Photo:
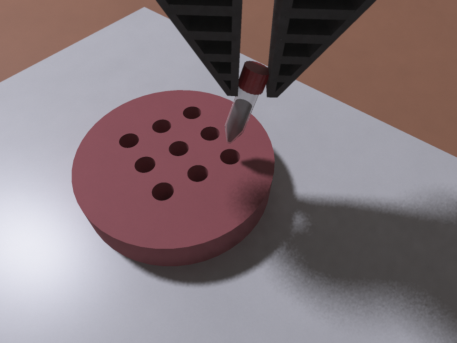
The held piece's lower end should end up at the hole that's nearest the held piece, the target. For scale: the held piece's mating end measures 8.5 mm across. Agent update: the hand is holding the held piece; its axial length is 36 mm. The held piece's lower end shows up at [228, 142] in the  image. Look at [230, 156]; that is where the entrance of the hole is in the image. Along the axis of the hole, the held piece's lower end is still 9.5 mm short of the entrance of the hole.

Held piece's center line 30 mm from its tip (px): [252, 82]
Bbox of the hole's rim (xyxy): [220, 148, 240, 164]
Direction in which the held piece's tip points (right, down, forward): [-0.30, 0.72, 0.63]
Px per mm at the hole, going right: 2.2
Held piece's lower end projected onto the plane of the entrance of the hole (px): [228, 156]
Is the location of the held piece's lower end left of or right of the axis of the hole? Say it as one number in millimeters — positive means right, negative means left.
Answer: -0.7
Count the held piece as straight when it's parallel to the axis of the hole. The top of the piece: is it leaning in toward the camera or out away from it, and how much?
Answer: Out away from the camera, 12 degrees
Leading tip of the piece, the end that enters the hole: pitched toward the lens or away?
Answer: Toward the lens
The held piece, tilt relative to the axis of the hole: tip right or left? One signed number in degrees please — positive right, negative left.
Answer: -16
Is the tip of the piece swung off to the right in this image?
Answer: No.
